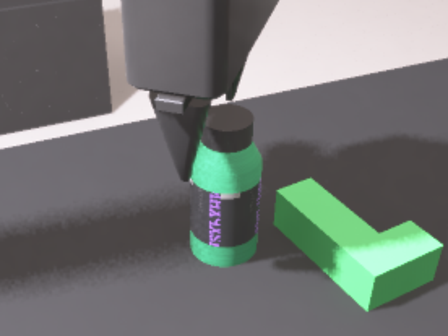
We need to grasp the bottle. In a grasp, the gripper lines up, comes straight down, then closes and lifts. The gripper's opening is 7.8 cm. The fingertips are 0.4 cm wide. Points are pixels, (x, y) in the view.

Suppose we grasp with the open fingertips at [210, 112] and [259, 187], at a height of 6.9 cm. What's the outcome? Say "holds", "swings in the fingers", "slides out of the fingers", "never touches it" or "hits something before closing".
holds
